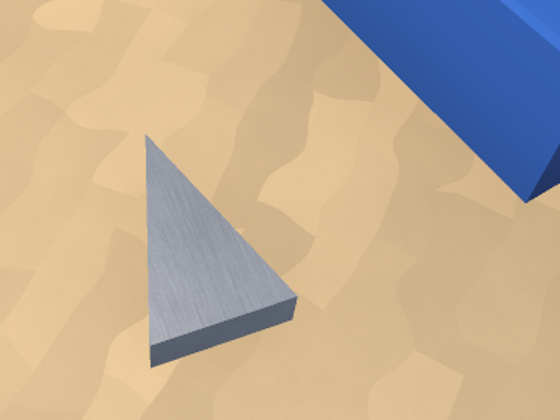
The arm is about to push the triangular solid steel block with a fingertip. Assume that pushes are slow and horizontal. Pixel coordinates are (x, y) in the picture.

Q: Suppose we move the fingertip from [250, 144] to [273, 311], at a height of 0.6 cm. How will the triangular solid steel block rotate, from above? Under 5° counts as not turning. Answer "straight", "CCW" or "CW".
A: CW
